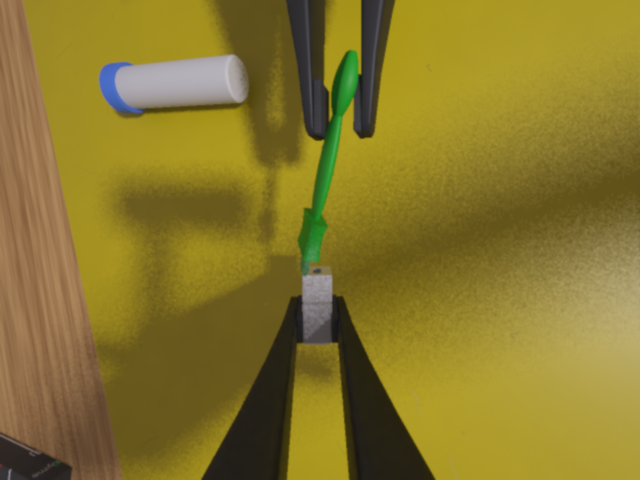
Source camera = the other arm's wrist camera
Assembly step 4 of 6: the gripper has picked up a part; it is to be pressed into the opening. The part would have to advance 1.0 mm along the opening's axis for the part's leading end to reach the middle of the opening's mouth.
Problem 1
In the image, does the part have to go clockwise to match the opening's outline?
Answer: Yes.
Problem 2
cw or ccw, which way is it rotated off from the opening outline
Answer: ccw
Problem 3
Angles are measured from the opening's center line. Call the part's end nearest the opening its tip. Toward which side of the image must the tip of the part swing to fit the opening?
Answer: Right
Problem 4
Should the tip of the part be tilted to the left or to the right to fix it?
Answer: The tip should be tilted to the right.
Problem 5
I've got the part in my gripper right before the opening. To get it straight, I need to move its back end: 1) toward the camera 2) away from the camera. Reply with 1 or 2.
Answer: 2
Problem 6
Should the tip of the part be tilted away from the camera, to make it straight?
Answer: No
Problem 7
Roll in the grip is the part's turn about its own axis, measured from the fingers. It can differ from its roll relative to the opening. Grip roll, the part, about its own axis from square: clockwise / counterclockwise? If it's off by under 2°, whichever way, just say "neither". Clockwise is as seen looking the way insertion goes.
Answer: counterclockwise
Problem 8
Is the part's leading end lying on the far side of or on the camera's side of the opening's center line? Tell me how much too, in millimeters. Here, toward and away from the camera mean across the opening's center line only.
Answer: 7 mm to the camera's side
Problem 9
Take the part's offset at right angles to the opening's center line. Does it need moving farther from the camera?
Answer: Yes.
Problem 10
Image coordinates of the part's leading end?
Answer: (303, 271)
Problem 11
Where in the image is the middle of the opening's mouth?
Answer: (317, 270)
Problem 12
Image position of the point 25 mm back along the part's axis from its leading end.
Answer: (319, 198)
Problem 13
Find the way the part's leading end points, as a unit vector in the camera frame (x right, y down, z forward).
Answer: [-0.21, 0.91, 0.34]
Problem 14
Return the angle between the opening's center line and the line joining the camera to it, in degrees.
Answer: 79
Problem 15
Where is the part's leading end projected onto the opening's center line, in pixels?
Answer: (317, 267)
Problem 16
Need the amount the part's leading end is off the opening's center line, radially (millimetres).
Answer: 8
